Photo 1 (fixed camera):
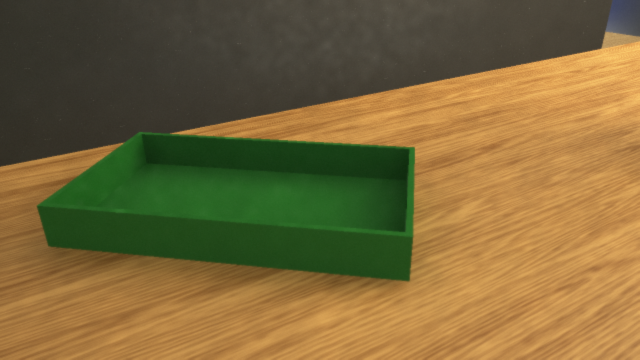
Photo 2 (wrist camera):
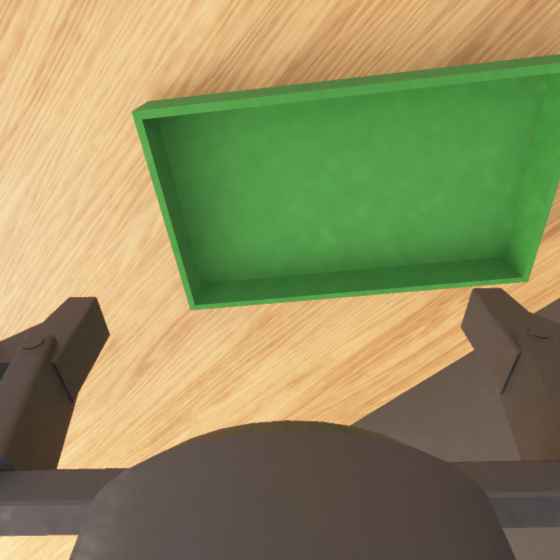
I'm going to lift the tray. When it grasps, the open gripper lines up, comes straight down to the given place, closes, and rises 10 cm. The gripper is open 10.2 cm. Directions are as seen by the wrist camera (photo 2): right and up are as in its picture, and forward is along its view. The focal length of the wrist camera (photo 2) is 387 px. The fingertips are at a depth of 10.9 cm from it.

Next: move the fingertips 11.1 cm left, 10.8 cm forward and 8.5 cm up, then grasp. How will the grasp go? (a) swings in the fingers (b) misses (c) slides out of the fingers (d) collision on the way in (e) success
e
